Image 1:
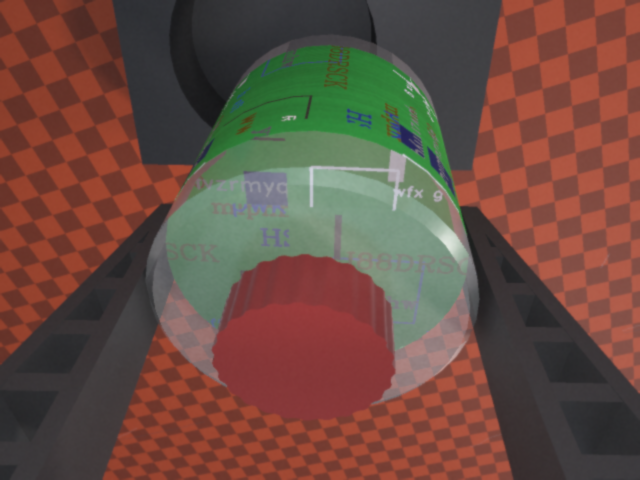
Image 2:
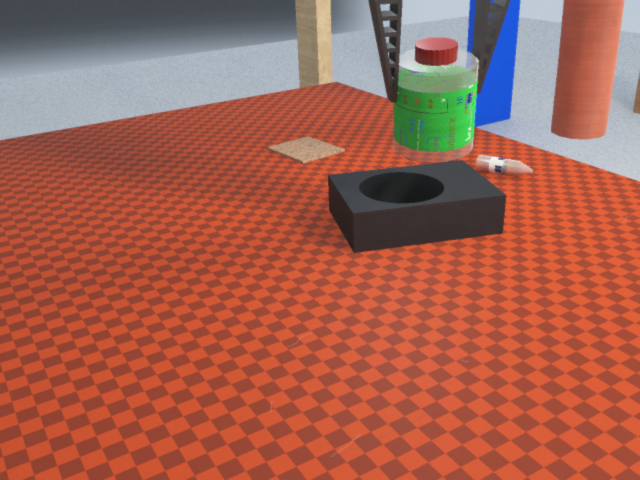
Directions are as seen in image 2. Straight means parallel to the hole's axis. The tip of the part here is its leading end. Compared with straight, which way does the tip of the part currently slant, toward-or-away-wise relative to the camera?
Away from the camera

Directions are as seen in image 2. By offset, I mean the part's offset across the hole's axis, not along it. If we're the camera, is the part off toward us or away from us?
toward us

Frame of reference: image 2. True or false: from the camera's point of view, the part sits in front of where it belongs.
True

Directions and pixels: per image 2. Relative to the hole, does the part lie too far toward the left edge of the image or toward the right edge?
It lies too far toward the right edge.
